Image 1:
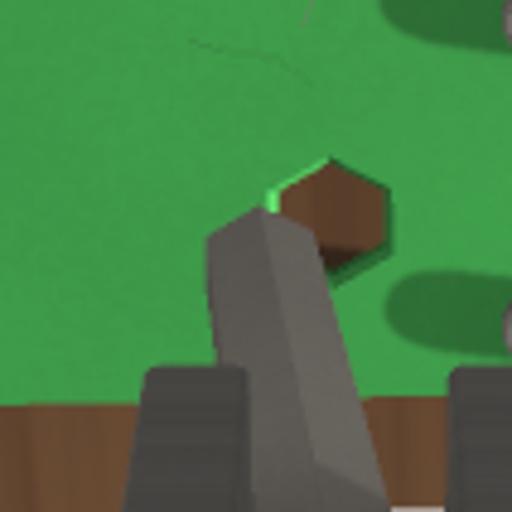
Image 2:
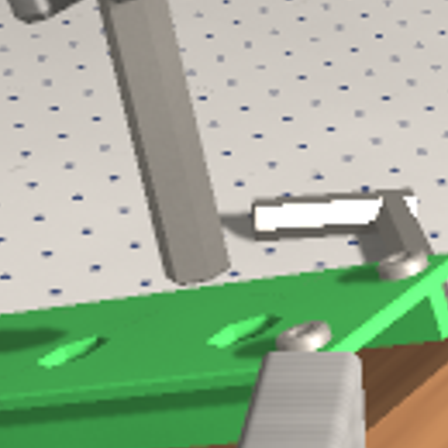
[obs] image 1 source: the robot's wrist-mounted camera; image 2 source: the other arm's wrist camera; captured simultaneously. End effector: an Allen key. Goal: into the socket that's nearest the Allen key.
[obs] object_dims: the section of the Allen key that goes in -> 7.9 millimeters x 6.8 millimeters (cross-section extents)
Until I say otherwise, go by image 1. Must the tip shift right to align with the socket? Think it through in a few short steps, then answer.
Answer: Tip at x=259, y=260, socket at x=330, y=223
Gap along the axis ≈ 7.4 mm
Pushed straight in, it lands at x=263, y=217
Its miss has a component of 67.3 px left
Scale that way ≈ 14.99 px/mm
Offset = 67.3 / 14.99 = 4.5 mm
Answer: Yes
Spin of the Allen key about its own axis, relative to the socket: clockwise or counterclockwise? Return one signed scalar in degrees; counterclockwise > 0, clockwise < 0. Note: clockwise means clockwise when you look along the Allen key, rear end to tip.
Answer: -1
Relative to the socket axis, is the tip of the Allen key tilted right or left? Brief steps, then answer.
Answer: Tip at x=259, y=260
30 mm back along its center line: x=306, y=487
If it were straight, that would be at x=236, y=492
The difference has a component of 69.2 px right
At about 19.91 px/mm, that's 69.2 / 19.91 = 3.5 mm
Its rear end leans asin(3.5 / 30) = 7° that way, so its tip points left
Answer: Left
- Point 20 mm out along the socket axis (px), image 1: x=328, y=352
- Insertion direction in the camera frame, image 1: [0.00, -0.32, 0.95]
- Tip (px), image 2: x=199, y=275
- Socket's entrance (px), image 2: x=244, y=330
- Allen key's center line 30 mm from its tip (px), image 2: x=140, y=33
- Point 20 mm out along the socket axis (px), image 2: x=190, y=173
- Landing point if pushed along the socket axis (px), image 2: x=218, y=331
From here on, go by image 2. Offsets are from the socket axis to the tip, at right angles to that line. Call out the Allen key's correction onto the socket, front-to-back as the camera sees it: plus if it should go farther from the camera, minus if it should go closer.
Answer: -3.4 mm
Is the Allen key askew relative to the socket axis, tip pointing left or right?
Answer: Left
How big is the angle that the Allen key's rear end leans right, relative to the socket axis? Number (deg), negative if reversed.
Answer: +5
